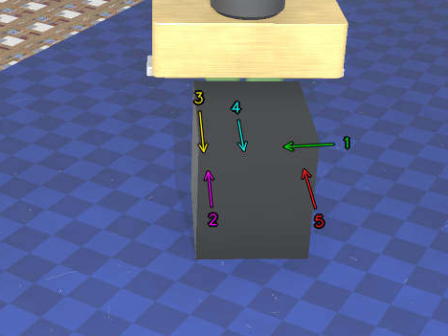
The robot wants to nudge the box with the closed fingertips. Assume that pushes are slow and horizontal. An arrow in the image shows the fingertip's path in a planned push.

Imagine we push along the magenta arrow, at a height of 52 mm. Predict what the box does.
It slides, and turns clockwise by about 10° (seen from above).
